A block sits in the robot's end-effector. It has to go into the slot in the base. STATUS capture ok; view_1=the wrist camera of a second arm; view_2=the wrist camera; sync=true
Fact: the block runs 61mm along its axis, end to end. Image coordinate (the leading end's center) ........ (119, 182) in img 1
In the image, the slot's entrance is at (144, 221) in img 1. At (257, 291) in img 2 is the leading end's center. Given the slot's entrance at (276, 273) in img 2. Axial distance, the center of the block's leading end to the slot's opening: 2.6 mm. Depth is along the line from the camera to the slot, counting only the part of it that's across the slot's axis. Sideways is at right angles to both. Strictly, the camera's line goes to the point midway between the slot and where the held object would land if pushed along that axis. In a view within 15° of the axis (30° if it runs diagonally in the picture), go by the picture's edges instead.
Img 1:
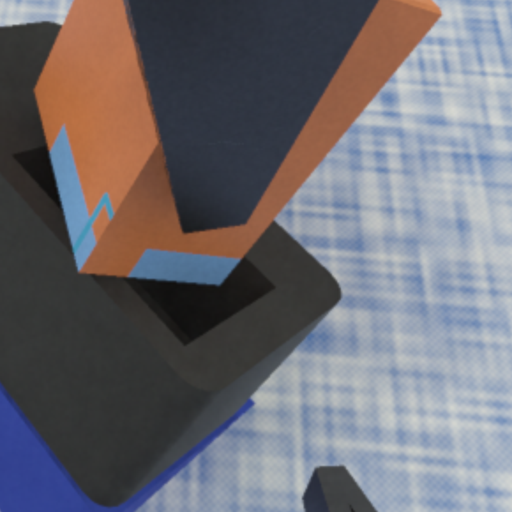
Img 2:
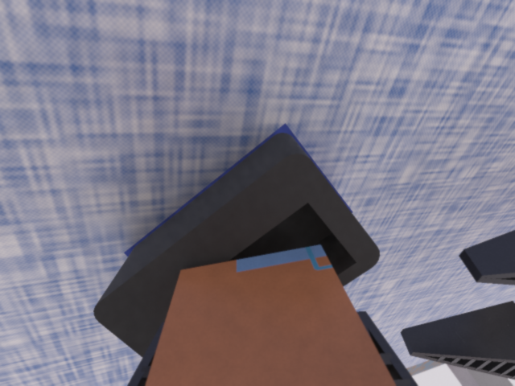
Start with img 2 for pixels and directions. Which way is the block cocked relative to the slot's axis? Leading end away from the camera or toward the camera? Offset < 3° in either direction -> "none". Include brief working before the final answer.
Leading end at (257, 291)
30 mm back along its center line: (264, 358)
If it were straight, that would be at (261, 360)
The difference has a component of 1.8 px toward the camera
At about 2.86 px/mm, that's 1.8 / 2.86 = 0.6 mm
Its tail end leans asin(0.6 / 30) = 1° that way, so its leading end points away from the camera
Final answer: none
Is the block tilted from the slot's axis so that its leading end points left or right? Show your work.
Leading end at (257, 291)
30 mm back along its center line: (264, 358)
If it were straight, that would be at (261, 360)
The difference has a component of 3.3 px right
At about 3.72 px/mm, that's 3.3 / 3.72 = 0.9 mm
Its tail end leans asin(0.9 / 30) = 2° that way, so its leading end points left
Final answer: Left
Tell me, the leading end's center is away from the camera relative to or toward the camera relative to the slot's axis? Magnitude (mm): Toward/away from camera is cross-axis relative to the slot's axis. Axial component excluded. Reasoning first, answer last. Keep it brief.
Img 2: leading end at (257, 291), slot at (276, 273)
Img 1: leading end at (119, 182), slot at (144, 221)
Let g be the gap along the axis, d the offset away from img 2's camera, and s the offset to the right in img 2
s ≈ -7.3 mm
In img 2 it looks 5.2 mm out along the axis: 0.56 g + 0.83 d + 0.05 s = 5.2
In img 1 it looks 4.1 mm out along the axis: 0.79 g - 0.33 d - 0.52 s = 4.1
Solving: g = 2.5 mm, d = 5.0 mm
Final answer: 5.0 mm away
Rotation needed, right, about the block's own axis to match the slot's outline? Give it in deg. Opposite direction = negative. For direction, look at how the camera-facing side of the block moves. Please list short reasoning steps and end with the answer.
Across its leading end, its midline runs from (192, 303) to (323, 279)
Matched to the slot, that would run from (207, 327) to (311, 252)
So it's rolled about 29° right
Final answer: -29
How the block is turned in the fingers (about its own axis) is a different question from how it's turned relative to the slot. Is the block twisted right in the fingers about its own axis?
No
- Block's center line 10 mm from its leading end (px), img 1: (141, 146)
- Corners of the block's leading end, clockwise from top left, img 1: (36, 93), (149, 115), (215, 284), (79, 272)
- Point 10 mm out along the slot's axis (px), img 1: (165, 185)
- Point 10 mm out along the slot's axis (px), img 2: (278, 290)
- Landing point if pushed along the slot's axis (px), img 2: (257, 287)
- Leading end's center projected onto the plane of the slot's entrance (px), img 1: (114, 191)
